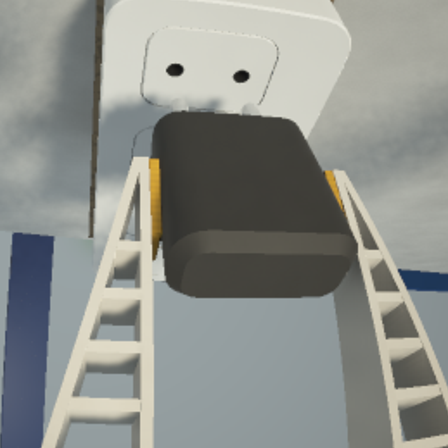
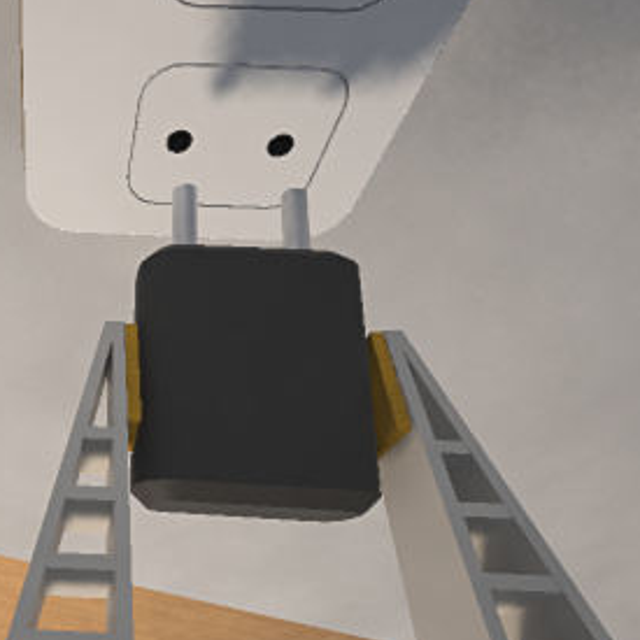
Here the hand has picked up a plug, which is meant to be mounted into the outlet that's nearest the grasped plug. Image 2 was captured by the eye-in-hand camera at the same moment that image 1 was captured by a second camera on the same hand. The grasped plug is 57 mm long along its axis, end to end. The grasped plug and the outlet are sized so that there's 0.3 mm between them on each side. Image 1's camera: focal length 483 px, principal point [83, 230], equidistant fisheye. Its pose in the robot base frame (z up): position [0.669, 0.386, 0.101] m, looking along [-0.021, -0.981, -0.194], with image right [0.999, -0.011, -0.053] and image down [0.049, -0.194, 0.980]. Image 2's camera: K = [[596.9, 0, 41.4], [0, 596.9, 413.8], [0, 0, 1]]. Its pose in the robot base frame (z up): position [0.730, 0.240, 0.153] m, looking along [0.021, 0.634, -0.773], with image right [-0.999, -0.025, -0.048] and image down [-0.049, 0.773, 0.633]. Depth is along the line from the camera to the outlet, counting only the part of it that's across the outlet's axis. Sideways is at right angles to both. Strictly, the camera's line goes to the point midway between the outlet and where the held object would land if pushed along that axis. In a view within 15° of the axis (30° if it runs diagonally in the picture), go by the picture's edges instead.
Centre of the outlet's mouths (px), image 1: [208, 73]
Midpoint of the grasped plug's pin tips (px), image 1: [214, 106]
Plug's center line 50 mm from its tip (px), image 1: [260, 248]
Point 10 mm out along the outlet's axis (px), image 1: [213, 97]
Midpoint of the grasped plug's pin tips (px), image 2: [239, 191]
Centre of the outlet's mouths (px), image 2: [229, 143]
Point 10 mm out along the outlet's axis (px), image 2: [235, 178]
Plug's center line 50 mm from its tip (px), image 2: [248, 468]
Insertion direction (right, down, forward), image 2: [0.05, -0.86, 0.51]
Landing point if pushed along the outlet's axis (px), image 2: [230, 144]
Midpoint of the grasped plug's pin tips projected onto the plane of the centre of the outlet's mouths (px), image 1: [208, 73]
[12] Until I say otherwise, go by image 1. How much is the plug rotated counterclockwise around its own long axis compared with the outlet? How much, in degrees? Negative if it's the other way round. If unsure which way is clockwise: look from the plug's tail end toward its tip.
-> 1.1
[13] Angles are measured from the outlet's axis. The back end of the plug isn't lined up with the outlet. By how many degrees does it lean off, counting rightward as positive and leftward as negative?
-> +5.3°
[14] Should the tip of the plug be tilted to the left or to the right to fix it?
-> The tip should be tilted to the right.
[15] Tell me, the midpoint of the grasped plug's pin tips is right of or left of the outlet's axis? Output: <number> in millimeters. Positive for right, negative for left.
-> -0.2
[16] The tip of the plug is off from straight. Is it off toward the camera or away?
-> away
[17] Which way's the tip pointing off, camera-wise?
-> Away from the camera.
